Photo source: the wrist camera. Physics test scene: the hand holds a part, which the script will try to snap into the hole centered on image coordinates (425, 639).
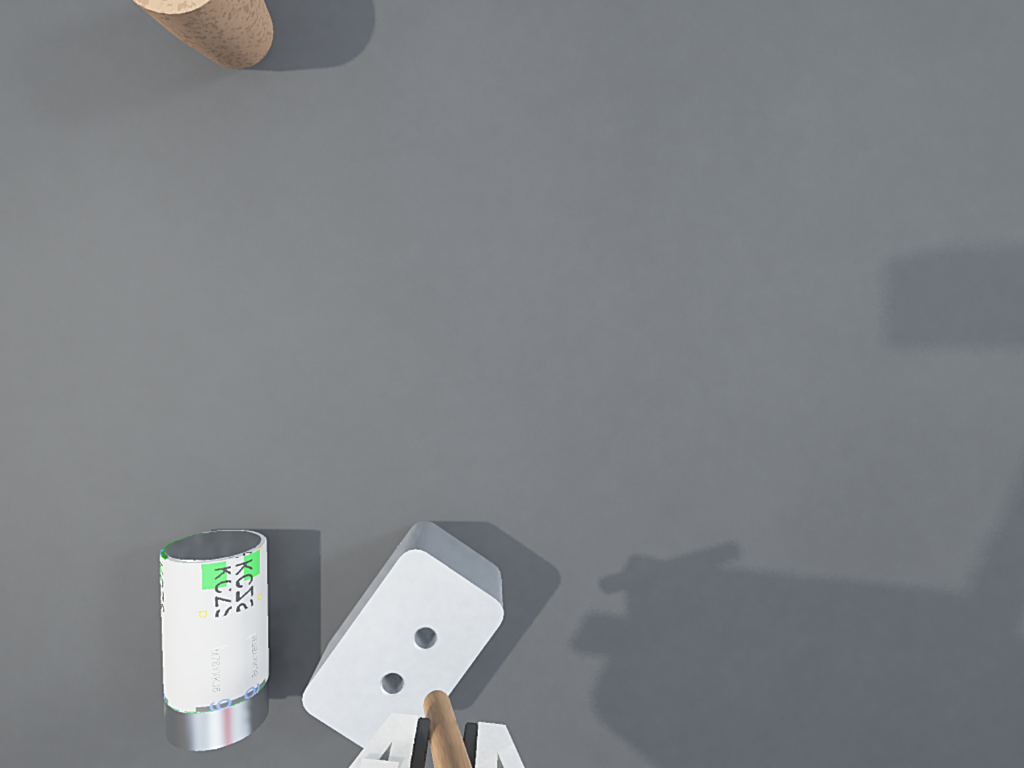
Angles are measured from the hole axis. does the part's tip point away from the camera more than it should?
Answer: yes
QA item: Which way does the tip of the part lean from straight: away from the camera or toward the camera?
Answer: The tip leans 17° away from the camera.
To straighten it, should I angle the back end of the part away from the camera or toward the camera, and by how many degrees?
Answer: Away from the camera, 17 degrees
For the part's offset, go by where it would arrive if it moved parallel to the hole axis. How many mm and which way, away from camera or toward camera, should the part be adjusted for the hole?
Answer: 6 mm away from the camera.
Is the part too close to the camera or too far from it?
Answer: Too close
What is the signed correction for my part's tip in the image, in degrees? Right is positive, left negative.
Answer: 6°
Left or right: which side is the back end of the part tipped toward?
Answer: Right
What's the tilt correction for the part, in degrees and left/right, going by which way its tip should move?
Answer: 6° right
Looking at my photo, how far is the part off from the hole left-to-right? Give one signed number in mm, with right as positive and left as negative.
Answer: +5 mm
